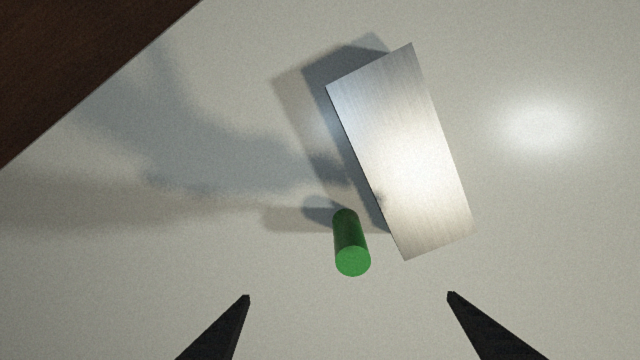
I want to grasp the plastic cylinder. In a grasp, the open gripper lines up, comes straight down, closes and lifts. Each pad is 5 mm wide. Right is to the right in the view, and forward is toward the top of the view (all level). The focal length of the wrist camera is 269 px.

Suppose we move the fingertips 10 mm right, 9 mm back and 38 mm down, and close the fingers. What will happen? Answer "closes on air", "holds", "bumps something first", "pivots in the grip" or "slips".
closes on air
